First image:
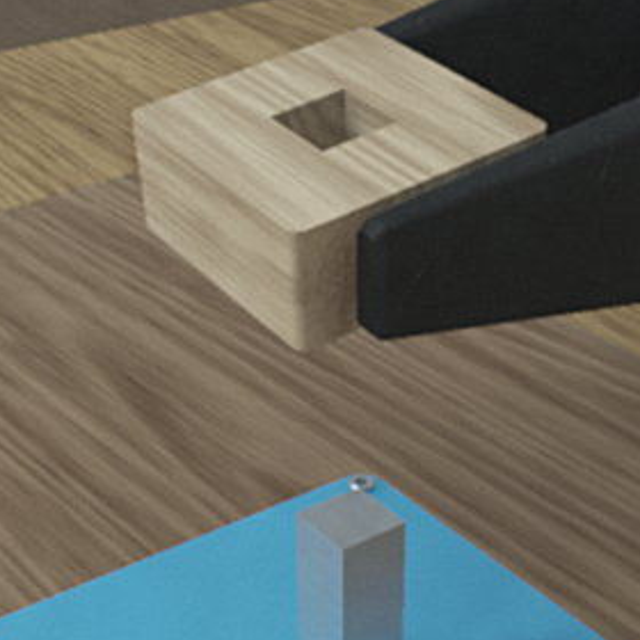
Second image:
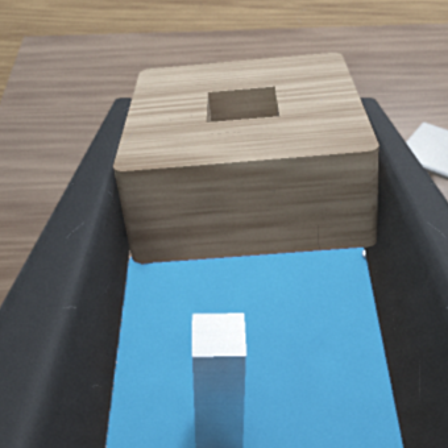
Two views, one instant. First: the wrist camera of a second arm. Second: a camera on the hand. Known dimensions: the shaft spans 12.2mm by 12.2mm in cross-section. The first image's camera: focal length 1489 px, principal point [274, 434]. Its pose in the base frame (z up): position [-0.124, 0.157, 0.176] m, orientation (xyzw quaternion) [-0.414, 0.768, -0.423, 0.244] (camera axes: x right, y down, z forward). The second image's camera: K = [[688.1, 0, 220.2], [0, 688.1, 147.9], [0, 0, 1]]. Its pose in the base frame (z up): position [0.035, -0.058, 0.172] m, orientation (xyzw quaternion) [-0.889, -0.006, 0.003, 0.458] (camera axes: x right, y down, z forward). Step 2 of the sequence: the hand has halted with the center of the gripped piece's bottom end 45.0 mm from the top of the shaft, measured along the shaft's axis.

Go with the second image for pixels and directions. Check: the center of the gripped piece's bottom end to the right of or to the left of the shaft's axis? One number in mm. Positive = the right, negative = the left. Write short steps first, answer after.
Leading end at [249, 190], shaft at [218, 334]
Gap along the axis ≈ 45.0 mm
Pushed straight on, it lands at [245, 341]
Its miss has a component of 26.6 px to the right
Scale that way ≈ 4.31 px/mm
Offset = 26.6 / 4.31 = 6.2 mm
Answer: 6.2
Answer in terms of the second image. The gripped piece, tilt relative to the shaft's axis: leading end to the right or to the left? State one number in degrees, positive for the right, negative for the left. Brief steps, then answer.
Leading end at [249, 190]
10 mm back along its center line: [245, 144]
If it were straight, that would be at [251, 147]
The difference has a component of 5.4 px to the left
At about 5.4 px/mm, that's 5.4 / 5.4 = 1.0 mm
Its top leans asin(1.0 / 10) = 6° that way, so its leading end points to the right
Answer: 6
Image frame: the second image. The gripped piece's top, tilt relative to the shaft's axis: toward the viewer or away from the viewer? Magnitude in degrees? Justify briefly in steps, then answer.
If it were straight, the gripped piece would be seen about 51° from end-on
It's seen about 58° from end-on
Its top leans 58 - 51 = 7° away from the viewer, so its leading end points toward the viewer
Answer: Away, 7 degrees
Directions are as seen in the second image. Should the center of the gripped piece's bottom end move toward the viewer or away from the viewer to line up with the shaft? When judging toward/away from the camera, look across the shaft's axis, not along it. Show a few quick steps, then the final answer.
The second image: leading end at [249, 190], shaft at [218, 334]
The first image: leading end at [338, 234], shaft at [350, 517]
Let g be the gap along the axis, d the offset away from the second image's camera, and s the offset to the right in the second image
s ≈ 6.2 mm
In the second image it looks 26.9 mm out along the axis: 0.63 g + 0.77 d - 0.02 s = 26.9
In the first image it looks 40.6 mm out along the axis: 0.82 g - 0.32 d + 0.47 s = 40.6
Solving: g = 45.2 mm, d = -1.9 mm
Answer: Away
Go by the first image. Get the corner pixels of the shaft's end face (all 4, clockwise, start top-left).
[296, 512], [358, 487], [406, 522], [342, 549]
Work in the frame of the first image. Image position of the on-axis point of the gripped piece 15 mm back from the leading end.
[334, 141]
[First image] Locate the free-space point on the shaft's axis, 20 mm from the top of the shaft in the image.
[351, 406]
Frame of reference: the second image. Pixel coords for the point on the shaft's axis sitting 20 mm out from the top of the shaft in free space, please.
[218, 273]
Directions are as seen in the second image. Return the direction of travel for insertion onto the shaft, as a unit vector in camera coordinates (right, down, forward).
[0.00, 0.81, 0.58]
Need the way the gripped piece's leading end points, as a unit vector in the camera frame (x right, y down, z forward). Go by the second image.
[0.10, 0.87, 0.48]
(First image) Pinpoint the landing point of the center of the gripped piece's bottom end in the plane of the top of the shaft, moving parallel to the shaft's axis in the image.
[339, 495]
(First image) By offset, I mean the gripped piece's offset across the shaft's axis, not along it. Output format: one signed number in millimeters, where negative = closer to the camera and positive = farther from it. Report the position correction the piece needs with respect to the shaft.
-6.2
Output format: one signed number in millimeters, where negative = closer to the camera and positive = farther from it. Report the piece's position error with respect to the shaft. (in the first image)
6.2
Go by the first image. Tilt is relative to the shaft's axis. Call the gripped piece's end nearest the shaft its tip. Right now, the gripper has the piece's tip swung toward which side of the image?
Right
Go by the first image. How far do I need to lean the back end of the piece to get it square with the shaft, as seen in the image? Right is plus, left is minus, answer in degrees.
2°
